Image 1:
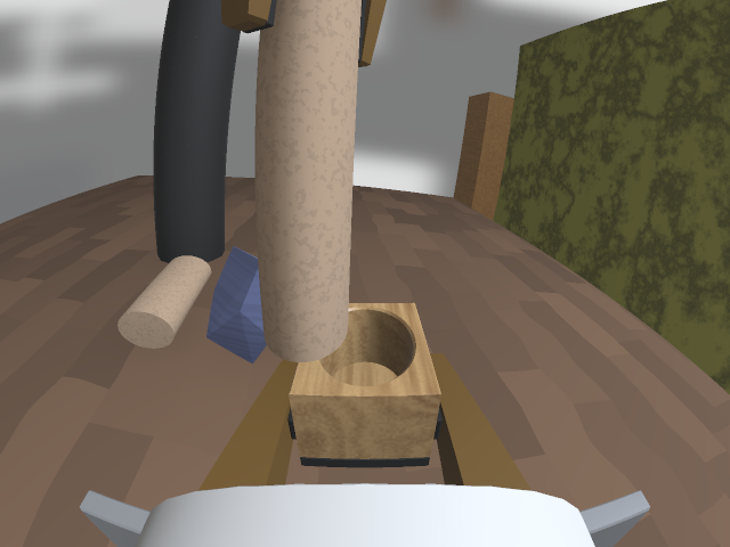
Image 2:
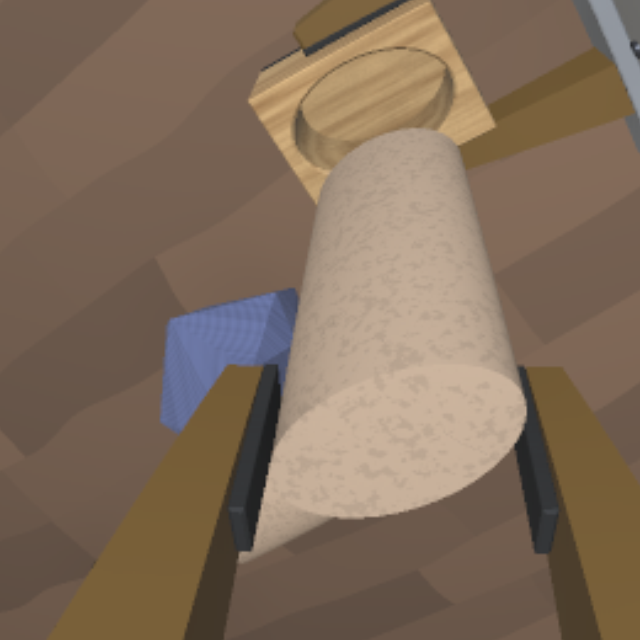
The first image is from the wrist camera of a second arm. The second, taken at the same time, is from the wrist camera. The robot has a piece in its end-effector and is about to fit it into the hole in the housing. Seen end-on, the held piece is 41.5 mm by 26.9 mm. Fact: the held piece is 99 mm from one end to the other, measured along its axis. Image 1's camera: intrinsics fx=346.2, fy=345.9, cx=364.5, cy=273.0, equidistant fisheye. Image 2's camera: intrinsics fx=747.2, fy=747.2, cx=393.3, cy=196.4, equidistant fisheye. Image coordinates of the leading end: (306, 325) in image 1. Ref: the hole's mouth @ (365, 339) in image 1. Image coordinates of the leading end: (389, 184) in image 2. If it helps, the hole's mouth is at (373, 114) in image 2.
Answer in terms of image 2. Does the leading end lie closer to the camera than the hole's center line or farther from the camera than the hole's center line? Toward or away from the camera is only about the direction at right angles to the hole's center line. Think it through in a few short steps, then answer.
Image 2: leading end at (389, 184), hole at (373, 114)
Image 1: leading end at (306, 325), hole at (365, 339)
Let g be the gap along the axis, d the offset away from image 2's camera, and s the offset to the right in image 2
s ≈ 3.3 mm
In image 2 it looks 18.7 mm out along the axis: 0.34 g + 0.94 d - 0.02 s = 18.7
In image 1 it looks 4.3 mm out along the axis: 0.85 g + 0.23 d - 0.47 s = 4.3
Solving: g = 1.6 mm, d = 19.4 mm
So: farther
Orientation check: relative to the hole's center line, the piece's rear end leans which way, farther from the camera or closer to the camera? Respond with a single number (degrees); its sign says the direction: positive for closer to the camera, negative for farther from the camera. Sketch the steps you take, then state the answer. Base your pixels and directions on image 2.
Leading end at (389, 184)
50 mm back along its center line: (391, 281)
If it were straight, that would be at (396, 289)
The difference has a component of 8.3 px closer to the camera
At about 4.1 px/mm, that's 8.3 / 4.1 = 2.0 mm
Its rear end leans asin(2.0 / 50) = 2° that way, so its leading end points farther from the camera
So: 2
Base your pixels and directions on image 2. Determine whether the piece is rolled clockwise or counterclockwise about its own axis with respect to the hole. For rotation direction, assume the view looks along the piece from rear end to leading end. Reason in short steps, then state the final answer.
Across its leading end, its midline runs from (324, 221) to (456, 146)
Matched to the hole, that would run from (323, 218) to (458, 149)
So it's rolled about 3° counterclockwise
So: counterclockwise
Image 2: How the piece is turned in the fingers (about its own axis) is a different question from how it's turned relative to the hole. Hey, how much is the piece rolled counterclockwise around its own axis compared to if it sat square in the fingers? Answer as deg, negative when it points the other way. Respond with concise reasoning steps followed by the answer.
Across its leading end, its midline runs from (324, 221) to (456, 146)
Square in the fingers, that would run from (312, 184) to (466, 184)
So it's rolled about 32° counterclockwise
So: 32
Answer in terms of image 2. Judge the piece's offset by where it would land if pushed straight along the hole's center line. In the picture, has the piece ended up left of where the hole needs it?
No
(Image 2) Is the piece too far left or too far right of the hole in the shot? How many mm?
Right, 3.3 mm
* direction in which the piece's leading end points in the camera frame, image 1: [-0.05, 0.93, 0.36]
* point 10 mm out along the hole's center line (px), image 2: (373, 128)
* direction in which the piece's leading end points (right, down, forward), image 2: [-0.01, -0.41, 0.91]
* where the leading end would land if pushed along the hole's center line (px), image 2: (389, 182)
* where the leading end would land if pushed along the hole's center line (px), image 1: (307, 329)
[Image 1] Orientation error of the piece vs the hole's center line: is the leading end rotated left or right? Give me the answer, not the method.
left
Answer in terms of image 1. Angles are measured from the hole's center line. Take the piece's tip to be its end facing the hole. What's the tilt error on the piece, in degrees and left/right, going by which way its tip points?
3° left
